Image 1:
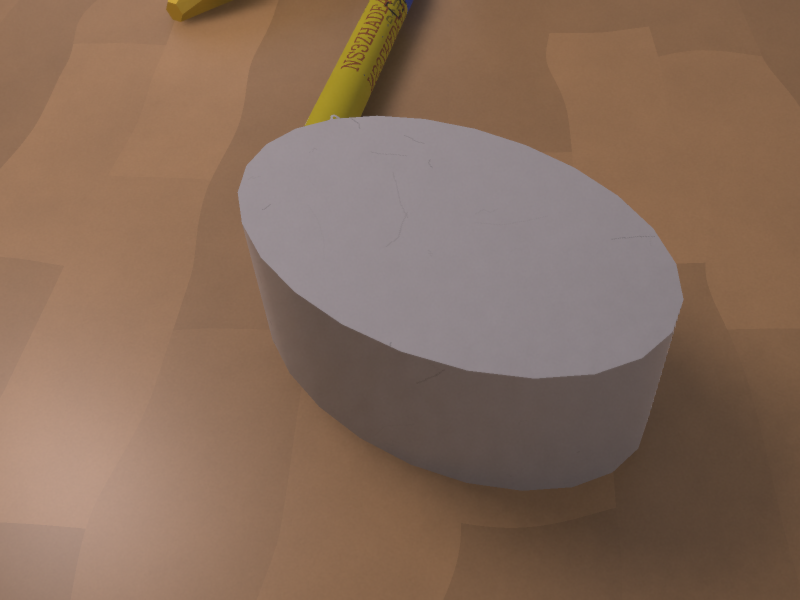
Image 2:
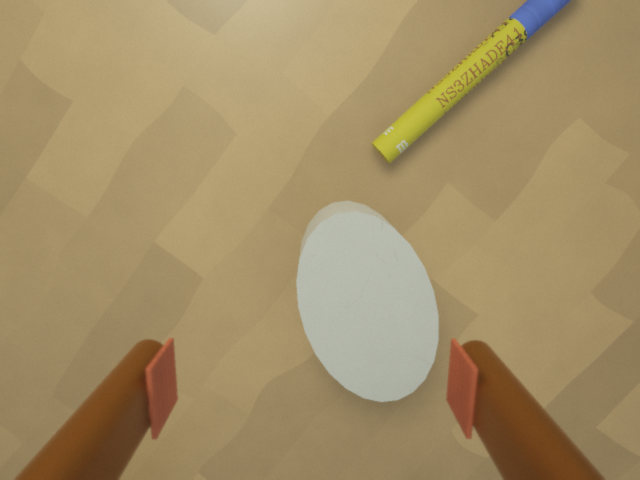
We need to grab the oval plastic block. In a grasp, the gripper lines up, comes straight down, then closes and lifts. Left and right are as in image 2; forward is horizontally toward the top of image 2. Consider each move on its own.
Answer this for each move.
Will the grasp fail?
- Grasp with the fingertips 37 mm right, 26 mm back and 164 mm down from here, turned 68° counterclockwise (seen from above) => Yes.
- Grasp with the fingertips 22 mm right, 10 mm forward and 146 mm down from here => Yes.
